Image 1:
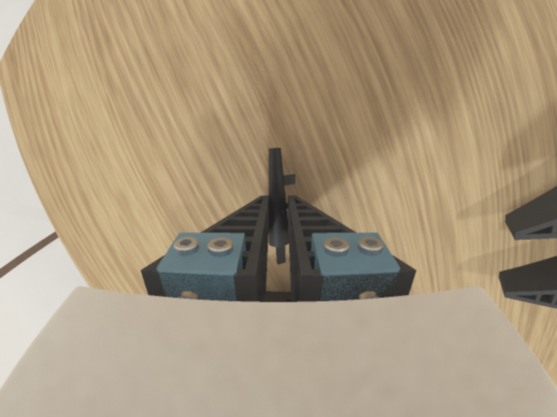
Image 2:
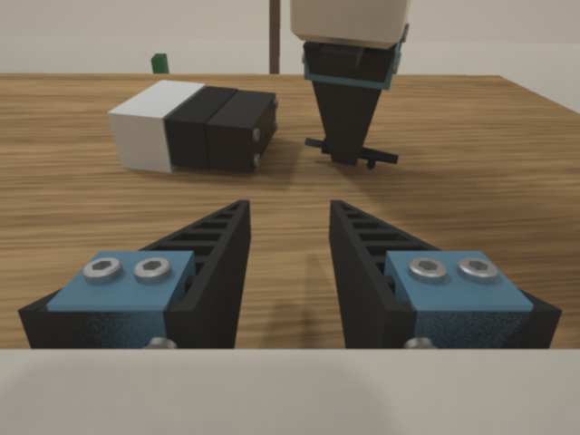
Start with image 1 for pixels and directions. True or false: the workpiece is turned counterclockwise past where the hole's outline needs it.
True
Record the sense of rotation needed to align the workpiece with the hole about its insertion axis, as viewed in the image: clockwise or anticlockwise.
clockwise
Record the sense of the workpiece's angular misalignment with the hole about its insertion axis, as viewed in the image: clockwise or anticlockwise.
anticlockwise
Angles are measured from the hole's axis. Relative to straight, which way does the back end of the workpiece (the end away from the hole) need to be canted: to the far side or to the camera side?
Camera side
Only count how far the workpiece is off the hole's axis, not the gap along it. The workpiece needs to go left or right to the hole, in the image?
Right
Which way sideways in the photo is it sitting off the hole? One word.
left
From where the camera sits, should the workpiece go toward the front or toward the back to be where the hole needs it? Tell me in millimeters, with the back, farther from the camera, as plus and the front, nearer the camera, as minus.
-2.4 mm
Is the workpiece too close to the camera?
No.
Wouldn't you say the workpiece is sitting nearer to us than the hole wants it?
No
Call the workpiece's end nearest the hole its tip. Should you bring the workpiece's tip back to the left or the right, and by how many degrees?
The right, 5°
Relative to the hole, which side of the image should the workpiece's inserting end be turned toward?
Right
